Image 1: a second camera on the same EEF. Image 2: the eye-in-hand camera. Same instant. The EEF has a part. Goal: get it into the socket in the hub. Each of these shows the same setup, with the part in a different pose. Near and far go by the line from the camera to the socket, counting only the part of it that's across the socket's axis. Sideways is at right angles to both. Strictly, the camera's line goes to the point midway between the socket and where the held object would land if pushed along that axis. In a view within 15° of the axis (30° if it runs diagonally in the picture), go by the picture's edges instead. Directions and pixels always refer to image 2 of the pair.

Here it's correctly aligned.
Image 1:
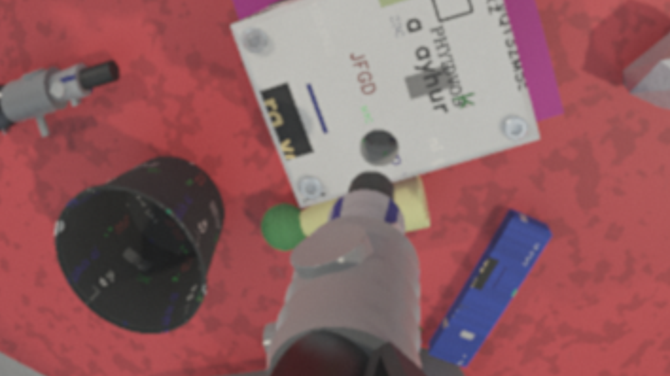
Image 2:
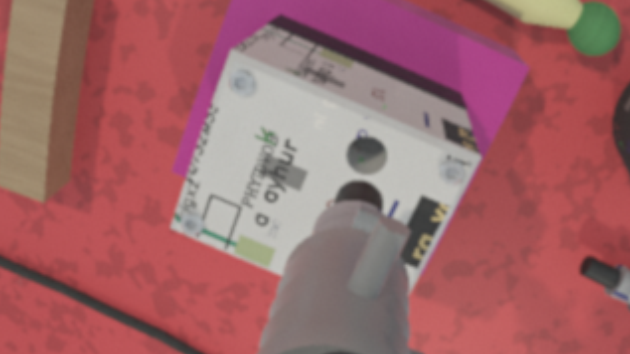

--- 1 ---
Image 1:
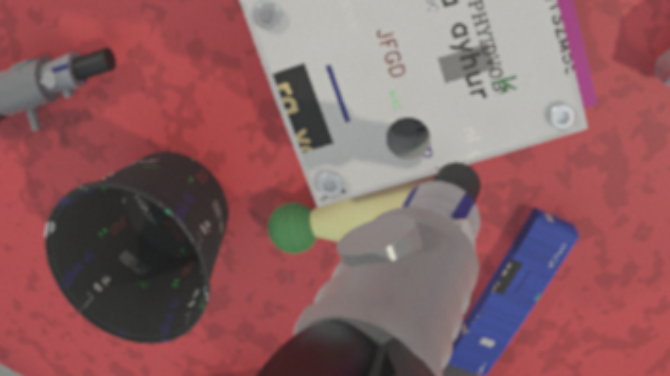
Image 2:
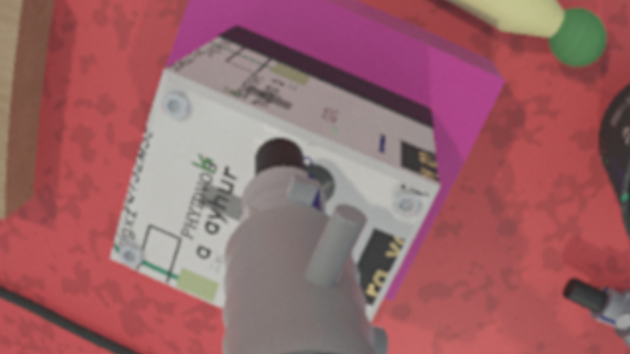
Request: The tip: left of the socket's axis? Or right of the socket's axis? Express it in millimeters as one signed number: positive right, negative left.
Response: -8.3

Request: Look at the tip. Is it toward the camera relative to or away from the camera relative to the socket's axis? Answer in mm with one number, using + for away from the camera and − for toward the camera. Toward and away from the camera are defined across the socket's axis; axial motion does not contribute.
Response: -7.8

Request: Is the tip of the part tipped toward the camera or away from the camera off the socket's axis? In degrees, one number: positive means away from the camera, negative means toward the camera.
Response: -3
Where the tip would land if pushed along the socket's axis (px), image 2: (290, 137)

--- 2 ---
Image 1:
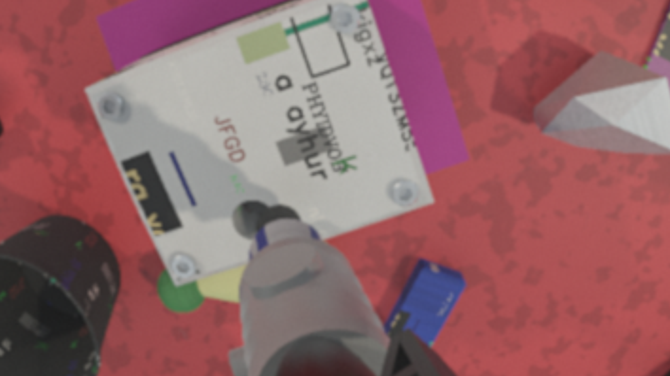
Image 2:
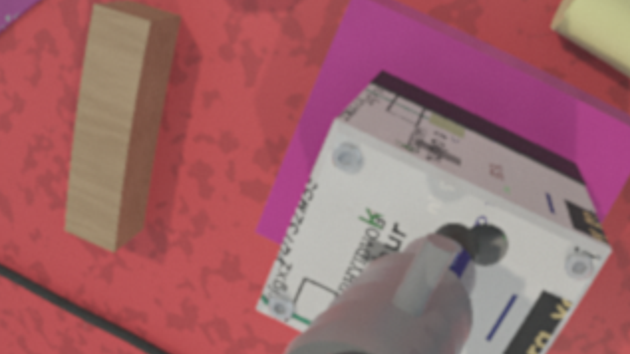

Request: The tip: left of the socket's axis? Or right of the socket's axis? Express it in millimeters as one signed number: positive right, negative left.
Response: -6.0

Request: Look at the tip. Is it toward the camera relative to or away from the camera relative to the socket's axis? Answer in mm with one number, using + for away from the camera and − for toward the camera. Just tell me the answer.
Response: -2.8

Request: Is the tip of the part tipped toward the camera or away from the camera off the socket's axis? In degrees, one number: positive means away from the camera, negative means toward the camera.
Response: 4
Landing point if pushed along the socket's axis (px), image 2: (457, 230)

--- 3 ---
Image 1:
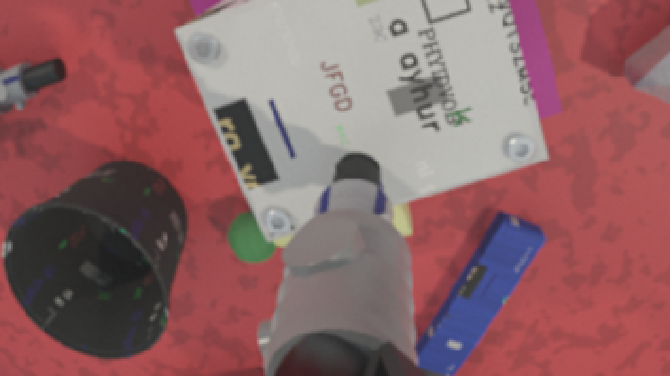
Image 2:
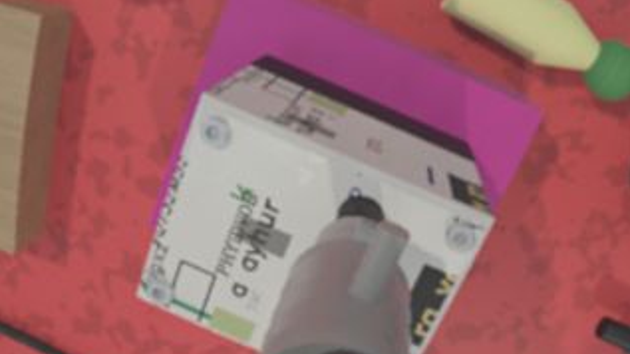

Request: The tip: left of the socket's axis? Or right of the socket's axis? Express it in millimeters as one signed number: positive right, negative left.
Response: 0.0

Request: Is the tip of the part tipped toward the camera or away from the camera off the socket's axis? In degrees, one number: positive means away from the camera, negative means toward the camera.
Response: 0
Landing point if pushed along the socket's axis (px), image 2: (360, 218)

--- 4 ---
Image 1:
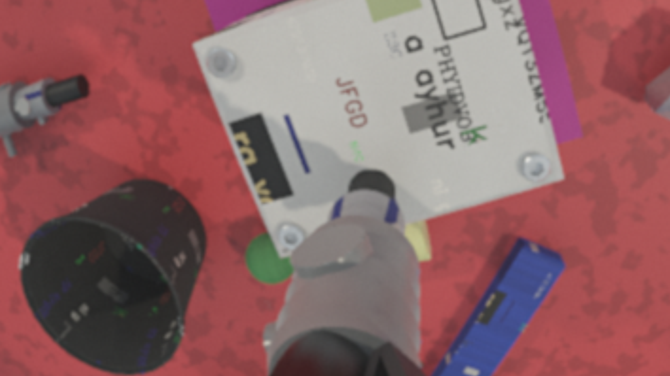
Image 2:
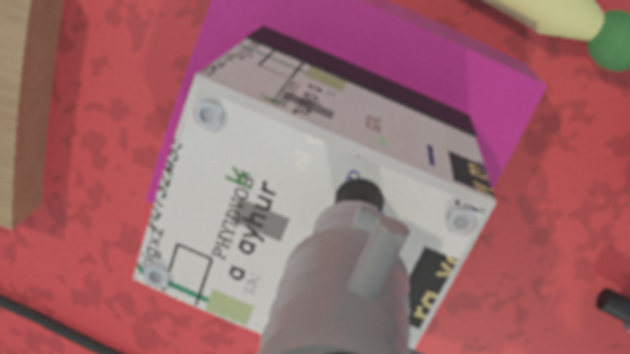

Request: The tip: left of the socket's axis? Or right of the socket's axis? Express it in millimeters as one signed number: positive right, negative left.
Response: 0.0

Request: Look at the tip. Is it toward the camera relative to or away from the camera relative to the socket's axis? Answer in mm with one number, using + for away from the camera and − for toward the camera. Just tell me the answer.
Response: 0.0

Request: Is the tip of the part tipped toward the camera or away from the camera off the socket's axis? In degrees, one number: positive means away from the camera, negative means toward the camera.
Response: 0
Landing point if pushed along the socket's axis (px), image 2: (359, 201)

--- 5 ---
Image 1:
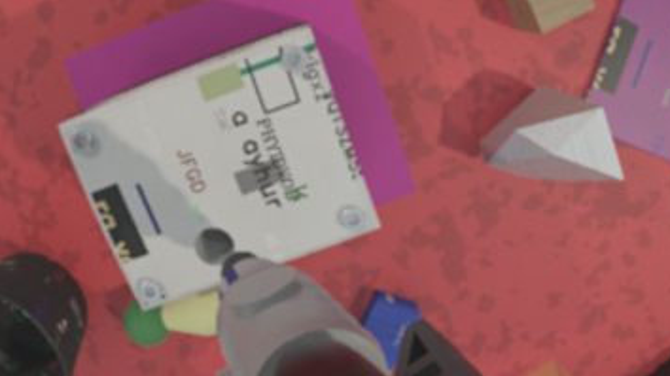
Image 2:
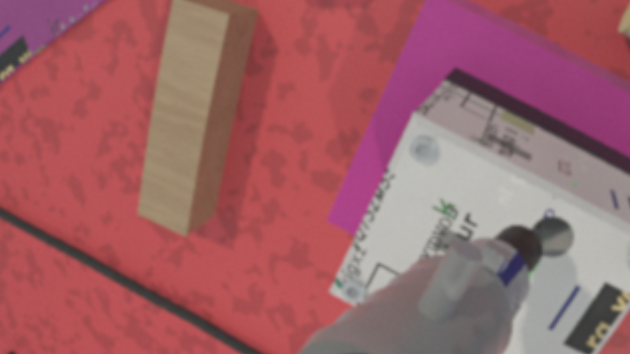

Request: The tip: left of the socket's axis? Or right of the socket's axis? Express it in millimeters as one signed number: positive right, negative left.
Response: -6.4

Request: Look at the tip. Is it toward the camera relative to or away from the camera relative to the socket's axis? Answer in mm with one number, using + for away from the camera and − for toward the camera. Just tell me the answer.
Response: -4.9

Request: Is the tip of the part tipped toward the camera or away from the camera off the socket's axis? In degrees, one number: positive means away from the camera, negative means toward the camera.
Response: 4
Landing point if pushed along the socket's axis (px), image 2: (524, 214)
